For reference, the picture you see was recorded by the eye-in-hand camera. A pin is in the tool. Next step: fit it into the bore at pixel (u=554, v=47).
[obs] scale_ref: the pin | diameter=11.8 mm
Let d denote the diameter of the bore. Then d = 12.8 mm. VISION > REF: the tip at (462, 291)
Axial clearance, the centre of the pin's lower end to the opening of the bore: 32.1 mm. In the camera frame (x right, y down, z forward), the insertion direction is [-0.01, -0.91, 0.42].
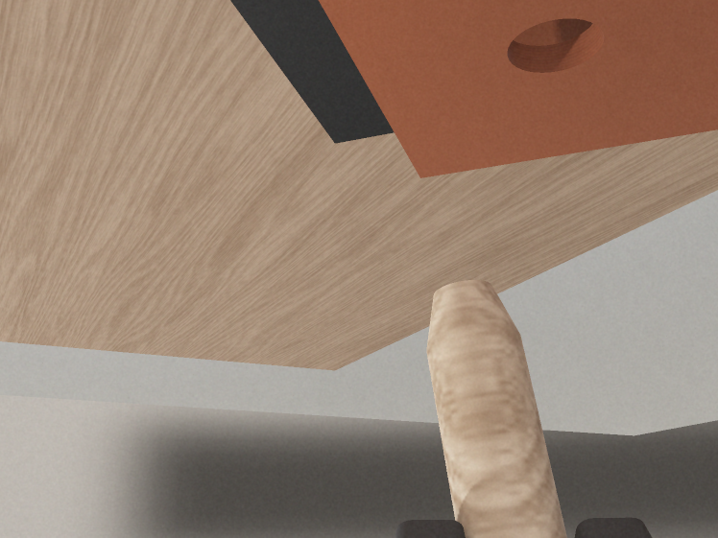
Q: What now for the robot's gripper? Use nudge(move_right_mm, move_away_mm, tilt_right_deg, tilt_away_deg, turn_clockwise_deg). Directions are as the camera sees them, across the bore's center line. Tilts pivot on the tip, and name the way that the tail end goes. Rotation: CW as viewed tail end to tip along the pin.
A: nudge(15.8, -3.9, -6, 2, 0)
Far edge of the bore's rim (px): (555, 71)
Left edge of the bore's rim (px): (507, 54)
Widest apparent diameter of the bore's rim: 98 px
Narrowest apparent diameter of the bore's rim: 51 px
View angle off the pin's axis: 70°
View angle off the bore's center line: 57°
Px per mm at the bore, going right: 7.7
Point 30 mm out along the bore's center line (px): (589, 253)
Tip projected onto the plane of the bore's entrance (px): (442, 80)
